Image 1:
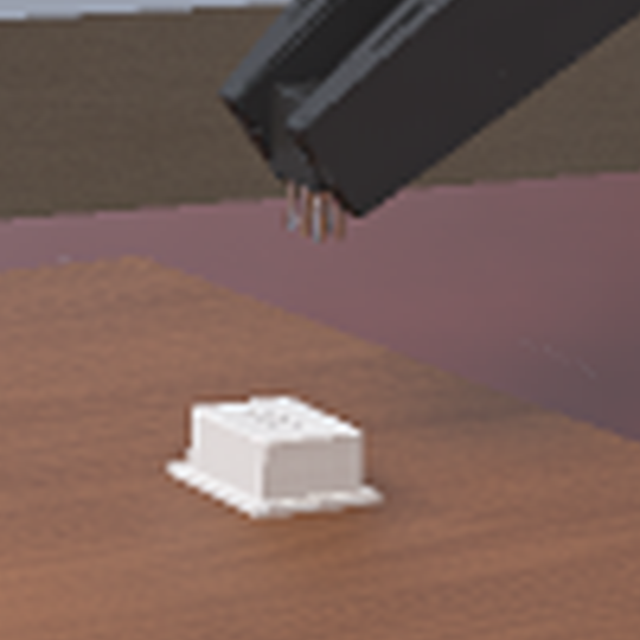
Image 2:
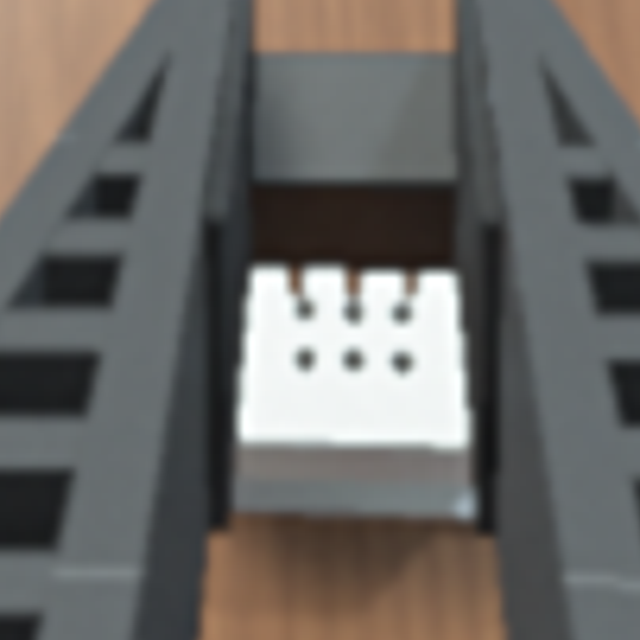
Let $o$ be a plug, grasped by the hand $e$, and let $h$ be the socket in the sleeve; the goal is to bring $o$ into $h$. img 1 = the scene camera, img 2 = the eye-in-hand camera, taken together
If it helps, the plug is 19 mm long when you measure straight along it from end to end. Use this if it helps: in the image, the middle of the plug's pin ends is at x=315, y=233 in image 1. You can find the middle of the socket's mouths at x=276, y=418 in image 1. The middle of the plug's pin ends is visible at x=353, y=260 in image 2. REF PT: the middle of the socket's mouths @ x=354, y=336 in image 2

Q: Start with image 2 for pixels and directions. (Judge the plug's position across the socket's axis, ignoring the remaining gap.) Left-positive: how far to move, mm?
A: -0.8 mm
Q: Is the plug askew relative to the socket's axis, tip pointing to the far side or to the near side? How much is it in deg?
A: Near side, 1°
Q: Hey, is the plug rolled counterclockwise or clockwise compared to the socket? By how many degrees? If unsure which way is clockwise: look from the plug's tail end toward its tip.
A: 0°
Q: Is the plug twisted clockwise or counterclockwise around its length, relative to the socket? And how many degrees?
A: 0°
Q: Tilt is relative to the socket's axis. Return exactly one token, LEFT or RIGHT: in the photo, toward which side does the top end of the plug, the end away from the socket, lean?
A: LEFT
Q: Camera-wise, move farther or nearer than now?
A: Farther
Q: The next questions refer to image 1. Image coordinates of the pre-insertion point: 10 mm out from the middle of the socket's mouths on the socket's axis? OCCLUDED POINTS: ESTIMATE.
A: x=279, y=346
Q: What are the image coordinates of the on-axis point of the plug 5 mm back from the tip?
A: x=317, y=197
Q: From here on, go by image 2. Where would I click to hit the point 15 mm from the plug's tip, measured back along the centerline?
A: x=353, y=151
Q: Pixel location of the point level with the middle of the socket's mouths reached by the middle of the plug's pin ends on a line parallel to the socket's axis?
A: x=334, y=393
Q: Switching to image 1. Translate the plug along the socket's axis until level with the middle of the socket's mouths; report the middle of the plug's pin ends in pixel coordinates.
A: x=308, y=418
